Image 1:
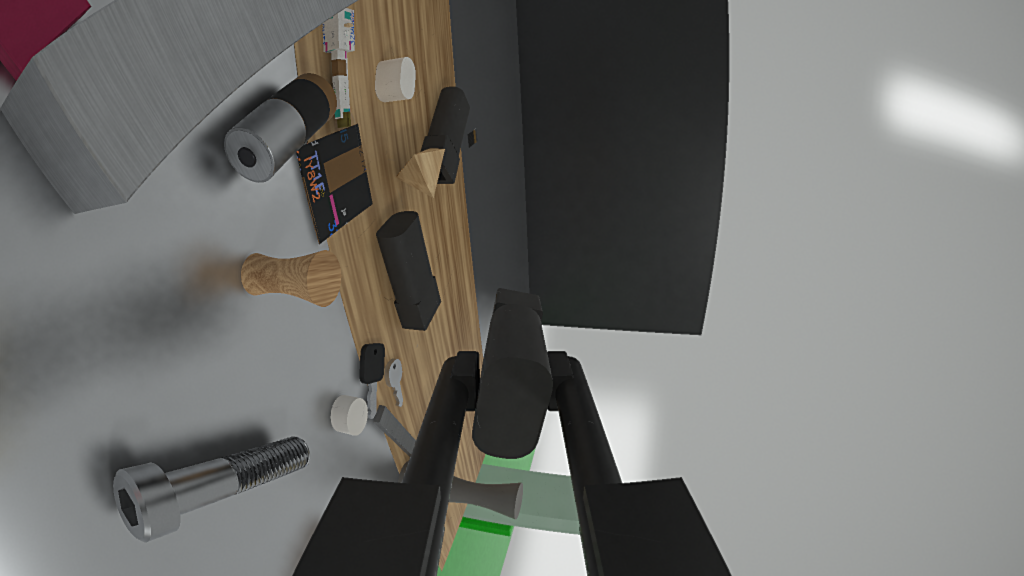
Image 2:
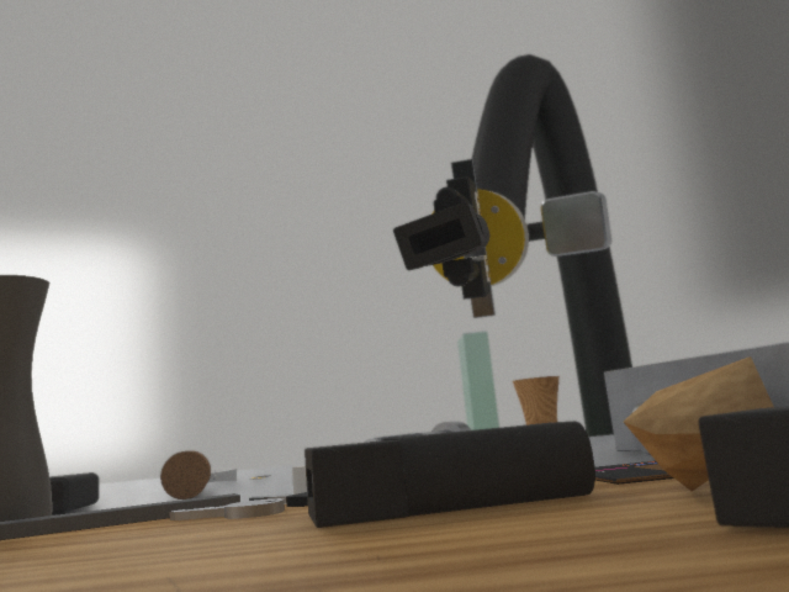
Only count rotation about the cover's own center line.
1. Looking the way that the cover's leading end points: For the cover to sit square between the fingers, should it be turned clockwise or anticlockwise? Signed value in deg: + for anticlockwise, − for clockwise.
11
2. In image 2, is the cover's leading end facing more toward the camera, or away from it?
toward
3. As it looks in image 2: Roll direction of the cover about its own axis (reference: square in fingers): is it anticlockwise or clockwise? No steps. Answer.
anticlockwise
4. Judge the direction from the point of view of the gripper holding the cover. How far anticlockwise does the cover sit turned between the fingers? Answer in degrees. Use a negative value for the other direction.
-11
